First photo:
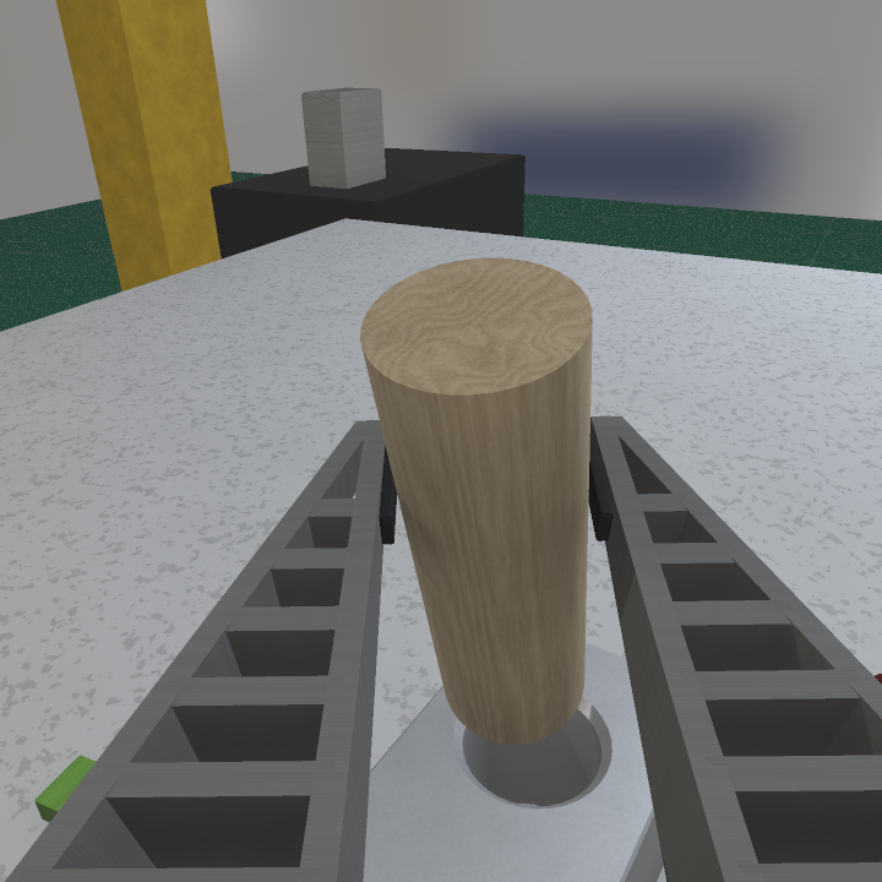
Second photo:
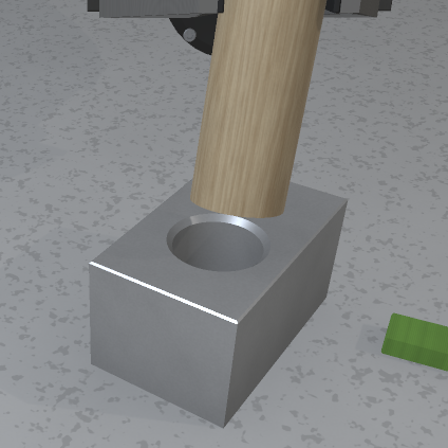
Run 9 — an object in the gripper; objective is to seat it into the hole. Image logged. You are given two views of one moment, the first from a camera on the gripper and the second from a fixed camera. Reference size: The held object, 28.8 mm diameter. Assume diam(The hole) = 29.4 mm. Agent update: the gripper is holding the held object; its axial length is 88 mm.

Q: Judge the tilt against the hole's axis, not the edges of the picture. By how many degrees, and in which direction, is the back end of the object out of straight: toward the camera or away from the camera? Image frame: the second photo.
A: 16°, away from the camera
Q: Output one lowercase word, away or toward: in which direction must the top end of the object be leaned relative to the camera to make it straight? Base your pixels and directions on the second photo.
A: toward
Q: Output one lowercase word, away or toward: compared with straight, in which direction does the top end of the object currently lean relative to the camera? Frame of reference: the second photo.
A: away
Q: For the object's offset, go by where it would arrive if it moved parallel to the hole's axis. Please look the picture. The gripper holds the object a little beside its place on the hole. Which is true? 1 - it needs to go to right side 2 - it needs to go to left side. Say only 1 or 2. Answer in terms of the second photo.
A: 2
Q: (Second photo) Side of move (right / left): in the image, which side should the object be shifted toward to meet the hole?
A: Left
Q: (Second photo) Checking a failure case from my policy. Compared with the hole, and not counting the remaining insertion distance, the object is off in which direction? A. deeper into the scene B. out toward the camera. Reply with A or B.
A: B
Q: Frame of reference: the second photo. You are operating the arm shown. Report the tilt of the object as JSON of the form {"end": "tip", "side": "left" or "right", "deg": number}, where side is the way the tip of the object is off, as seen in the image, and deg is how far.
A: {"end": "tip", "side": "left", "deg": 3}
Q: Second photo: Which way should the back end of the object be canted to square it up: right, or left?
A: It should be canted left.
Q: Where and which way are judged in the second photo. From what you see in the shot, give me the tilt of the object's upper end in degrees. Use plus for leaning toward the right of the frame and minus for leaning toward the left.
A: 3°
